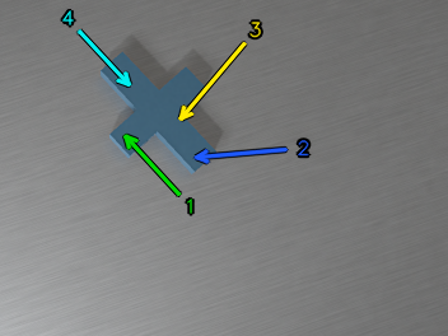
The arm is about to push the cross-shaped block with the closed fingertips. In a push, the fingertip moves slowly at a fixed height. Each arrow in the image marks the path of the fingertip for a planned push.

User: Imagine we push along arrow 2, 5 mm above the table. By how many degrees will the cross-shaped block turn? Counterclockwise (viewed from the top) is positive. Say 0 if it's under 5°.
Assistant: -18
